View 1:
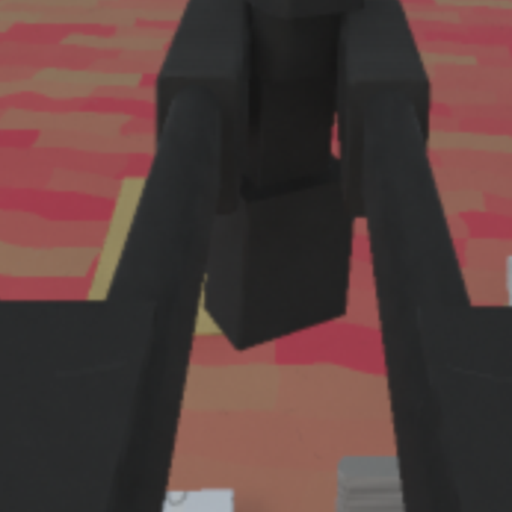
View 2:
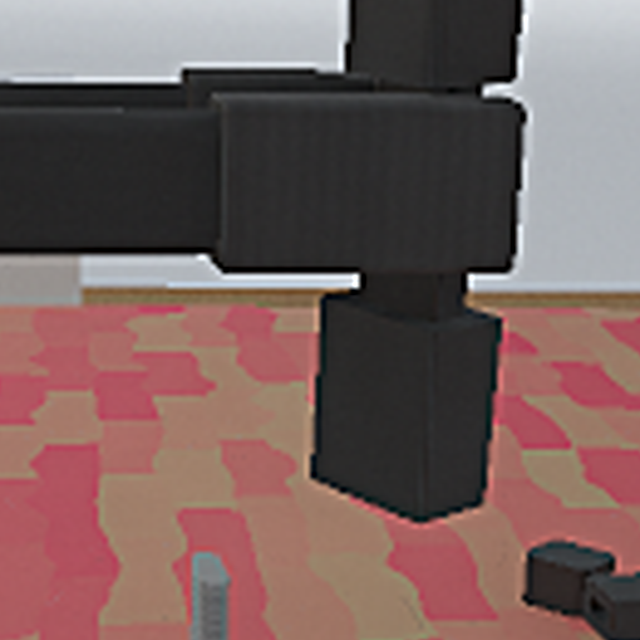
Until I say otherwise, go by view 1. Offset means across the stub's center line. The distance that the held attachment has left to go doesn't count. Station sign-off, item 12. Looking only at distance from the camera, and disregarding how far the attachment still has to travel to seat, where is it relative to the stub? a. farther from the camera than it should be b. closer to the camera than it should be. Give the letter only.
a
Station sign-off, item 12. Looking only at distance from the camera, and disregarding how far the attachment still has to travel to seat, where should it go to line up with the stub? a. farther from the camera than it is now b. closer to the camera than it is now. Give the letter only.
b
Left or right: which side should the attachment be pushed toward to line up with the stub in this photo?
right
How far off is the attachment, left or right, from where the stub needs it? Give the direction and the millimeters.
16 mm left
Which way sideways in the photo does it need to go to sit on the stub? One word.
right
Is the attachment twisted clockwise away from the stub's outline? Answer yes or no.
No
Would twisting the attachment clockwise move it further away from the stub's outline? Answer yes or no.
No
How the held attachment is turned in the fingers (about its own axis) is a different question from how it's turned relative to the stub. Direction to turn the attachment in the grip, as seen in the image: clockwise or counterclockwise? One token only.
clockwise
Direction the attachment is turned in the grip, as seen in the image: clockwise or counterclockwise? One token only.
counterclockwise
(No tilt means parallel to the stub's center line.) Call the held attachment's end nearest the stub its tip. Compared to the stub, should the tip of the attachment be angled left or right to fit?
Right.
